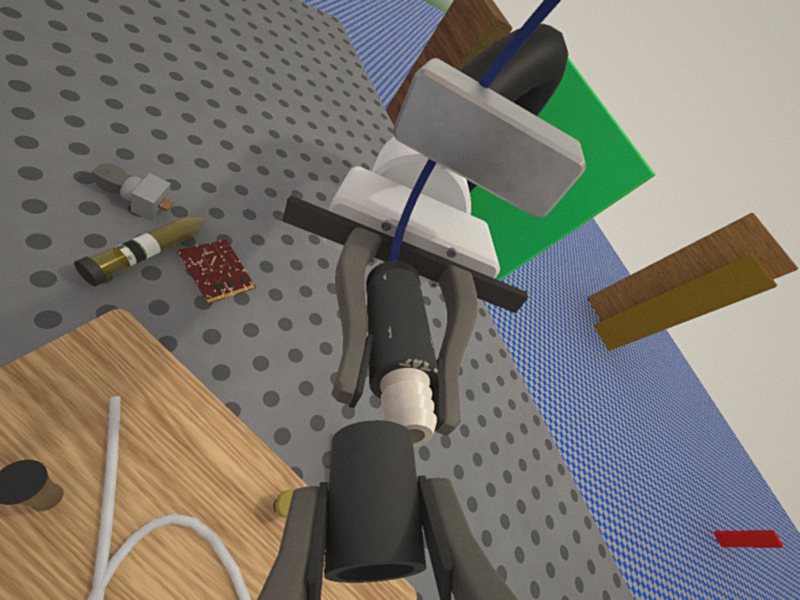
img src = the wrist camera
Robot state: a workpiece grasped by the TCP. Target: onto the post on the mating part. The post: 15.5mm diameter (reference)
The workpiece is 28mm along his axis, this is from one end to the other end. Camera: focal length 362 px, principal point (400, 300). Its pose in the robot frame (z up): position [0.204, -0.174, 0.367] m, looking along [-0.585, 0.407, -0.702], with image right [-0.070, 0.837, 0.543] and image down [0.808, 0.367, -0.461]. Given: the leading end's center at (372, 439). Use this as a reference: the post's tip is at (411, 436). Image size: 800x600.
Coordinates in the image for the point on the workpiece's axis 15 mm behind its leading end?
(374, 503)

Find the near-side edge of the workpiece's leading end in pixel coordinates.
(369, 419)

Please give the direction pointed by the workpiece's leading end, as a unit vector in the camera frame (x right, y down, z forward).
[-0.08, -0.70, 0.71]

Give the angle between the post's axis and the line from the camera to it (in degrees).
61 degrees

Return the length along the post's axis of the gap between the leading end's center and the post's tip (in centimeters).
0.25 cm

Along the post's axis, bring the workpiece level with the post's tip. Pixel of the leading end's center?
(372, 430)

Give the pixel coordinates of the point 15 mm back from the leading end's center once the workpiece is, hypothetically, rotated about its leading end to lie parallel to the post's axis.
(374, 501)

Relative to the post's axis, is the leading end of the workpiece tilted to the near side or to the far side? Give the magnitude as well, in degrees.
near side, 4 degrees

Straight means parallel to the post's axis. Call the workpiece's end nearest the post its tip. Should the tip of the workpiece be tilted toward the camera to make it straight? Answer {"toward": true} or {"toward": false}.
{"toward": false}

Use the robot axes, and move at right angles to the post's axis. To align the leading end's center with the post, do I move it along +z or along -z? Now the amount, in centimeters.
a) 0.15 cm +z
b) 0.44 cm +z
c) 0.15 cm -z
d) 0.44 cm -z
a

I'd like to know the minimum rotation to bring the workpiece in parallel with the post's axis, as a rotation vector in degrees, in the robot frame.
[1, -4, -2]

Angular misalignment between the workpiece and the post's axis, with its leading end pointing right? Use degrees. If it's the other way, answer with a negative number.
1

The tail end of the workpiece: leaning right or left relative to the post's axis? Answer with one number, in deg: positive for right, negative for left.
-1

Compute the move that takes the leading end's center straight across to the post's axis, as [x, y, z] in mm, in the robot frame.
[-0.5, 11.4, 1.5]

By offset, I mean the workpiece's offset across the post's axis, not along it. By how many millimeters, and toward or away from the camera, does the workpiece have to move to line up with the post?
5.1 mm away from the camera.

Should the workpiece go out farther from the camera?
Yes
